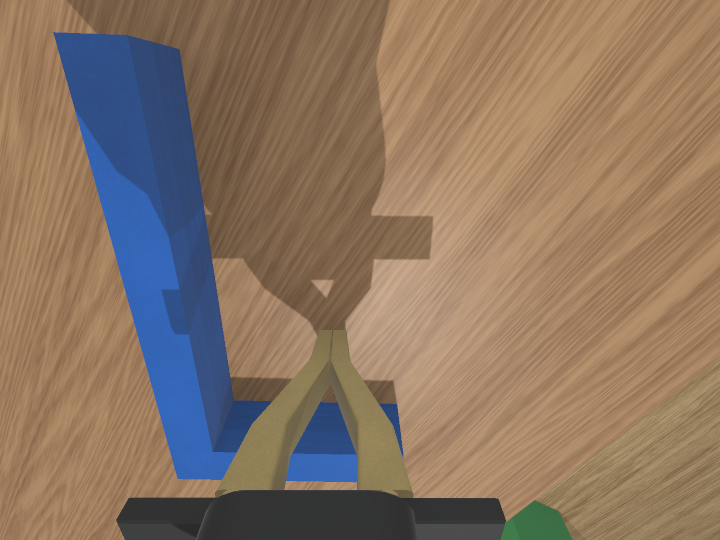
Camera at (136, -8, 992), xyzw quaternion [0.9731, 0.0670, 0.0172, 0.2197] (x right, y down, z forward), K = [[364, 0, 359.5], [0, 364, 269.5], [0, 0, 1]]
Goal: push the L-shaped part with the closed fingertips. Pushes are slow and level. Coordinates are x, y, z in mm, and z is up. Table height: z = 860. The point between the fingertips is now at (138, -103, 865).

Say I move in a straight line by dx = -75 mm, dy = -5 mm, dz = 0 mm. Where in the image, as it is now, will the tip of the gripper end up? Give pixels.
(154, 331)

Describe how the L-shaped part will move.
It slides along with almost no turn.

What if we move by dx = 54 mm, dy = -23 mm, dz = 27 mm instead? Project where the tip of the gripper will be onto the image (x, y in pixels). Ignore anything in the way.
(459, 445)
